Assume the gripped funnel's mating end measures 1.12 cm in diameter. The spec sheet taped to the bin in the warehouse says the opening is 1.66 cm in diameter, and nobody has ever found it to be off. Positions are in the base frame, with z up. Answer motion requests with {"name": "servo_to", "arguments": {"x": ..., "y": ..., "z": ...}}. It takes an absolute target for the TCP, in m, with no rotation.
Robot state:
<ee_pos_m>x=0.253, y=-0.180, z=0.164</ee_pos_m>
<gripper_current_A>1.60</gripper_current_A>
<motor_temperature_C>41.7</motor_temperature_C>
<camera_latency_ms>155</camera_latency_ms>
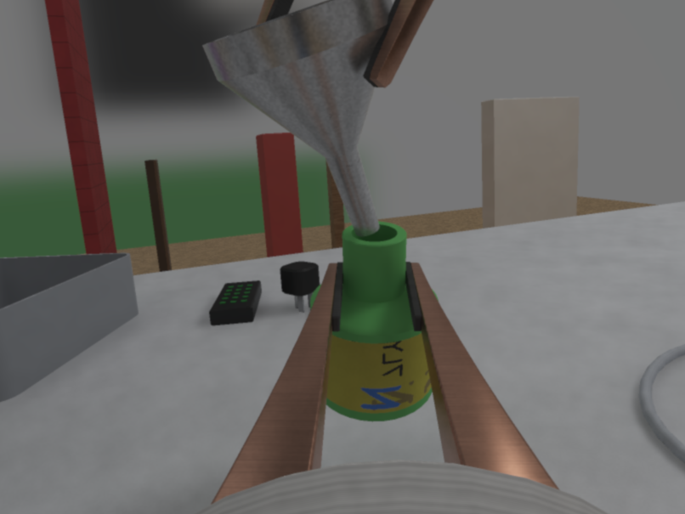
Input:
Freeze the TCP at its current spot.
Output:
{"name": "servo_to", "arguments": {"x": 0.253, "y": -0.180, "z": 0.164}}
